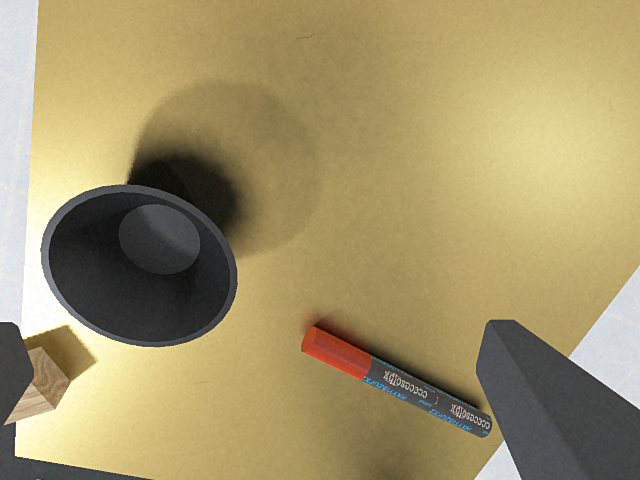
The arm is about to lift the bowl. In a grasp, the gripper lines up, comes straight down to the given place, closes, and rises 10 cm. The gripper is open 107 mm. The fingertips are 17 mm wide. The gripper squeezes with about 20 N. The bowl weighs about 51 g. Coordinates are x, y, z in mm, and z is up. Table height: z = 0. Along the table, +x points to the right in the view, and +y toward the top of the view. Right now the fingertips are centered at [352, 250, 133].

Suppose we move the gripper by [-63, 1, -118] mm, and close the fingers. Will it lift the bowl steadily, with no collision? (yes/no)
no

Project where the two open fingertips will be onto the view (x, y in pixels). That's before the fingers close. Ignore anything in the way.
[18, 172] and [258, 173]

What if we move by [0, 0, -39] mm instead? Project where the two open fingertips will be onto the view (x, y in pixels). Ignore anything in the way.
[93, 262] and [438, 262]

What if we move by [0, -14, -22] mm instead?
[80, 333] and [448, 331]
